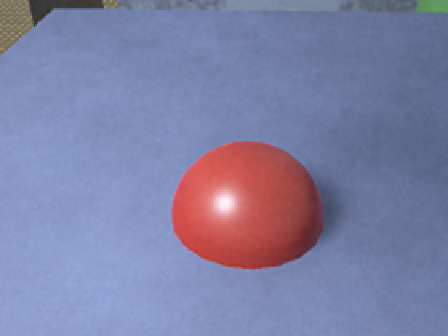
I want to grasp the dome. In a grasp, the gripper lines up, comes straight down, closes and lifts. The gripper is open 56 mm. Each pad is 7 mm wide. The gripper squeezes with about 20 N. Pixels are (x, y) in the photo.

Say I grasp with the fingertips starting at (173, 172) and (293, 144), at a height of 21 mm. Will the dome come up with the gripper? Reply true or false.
false
